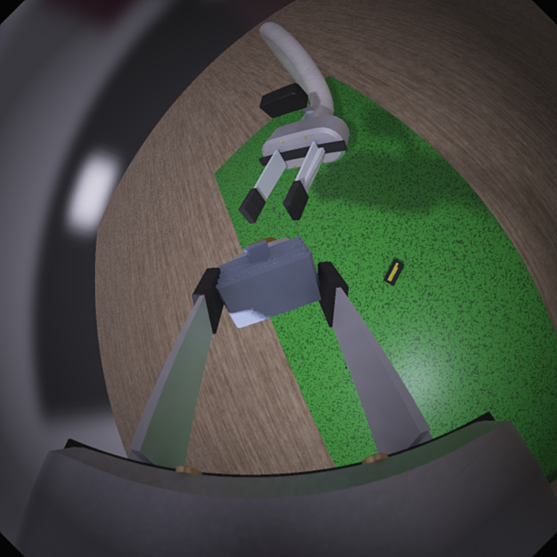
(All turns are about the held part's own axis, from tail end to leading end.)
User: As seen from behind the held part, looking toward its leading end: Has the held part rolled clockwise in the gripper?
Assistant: No
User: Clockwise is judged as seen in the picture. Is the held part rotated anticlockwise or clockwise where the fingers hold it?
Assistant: Anticlockwise
